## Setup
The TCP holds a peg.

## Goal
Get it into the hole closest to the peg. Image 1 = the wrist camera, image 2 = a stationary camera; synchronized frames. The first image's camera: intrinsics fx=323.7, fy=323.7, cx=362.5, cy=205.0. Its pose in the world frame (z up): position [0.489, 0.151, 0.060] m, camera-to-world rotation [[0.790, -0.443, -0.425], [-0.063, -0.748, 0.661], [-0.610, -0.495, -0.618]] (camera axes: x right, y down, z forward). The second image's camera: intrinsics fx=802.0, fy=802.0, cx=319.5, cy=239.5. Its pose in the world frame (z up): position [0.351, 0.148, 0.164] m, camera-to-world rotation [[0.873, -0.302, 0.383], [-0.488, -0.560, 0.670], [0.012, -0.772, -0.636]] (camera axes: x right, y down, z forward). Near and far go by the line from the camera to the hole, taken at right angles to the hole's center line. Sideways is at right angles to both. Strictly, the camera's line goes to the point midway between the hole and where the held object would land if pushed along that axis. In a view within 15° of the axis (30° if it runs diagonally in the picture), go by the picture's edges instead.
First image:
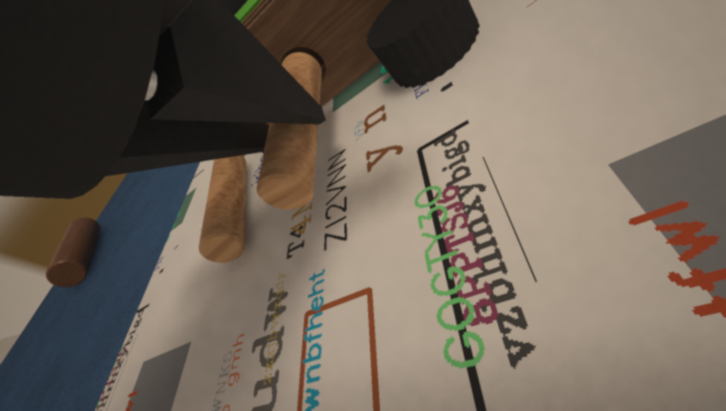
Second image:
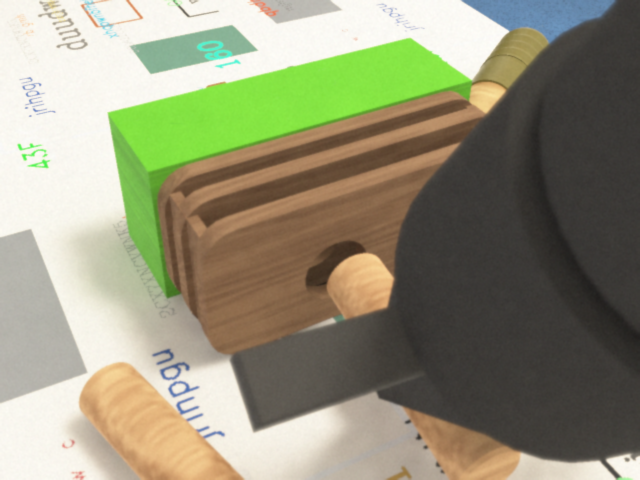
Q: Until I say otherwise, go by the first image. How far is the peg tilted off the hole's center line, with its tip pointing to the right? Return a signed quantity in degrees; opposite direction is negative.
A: 0
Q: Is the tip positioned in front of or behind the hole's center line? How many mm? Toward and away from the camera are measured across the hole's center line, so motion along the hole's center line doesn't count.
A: In front, 3 mm
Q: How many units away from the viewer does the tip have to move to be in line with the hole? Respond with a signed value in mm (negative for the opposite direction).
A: +3
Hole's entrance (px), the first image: (303, 70)
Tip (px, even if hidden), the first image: (301, 70)
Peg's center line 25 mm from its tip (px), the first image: (296, 108)
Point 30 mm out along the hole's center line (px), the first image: (298, 108)
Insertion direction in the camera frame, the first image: [-0.06, -0.75, 0.66]
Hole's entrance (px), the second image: (336, 270)
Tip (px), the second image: (353, 275)
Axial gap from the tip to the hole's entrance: 6 mm
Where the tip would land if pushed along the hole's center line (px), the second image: (342, 262)
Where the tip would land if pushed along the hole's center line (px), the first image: (302, 64)
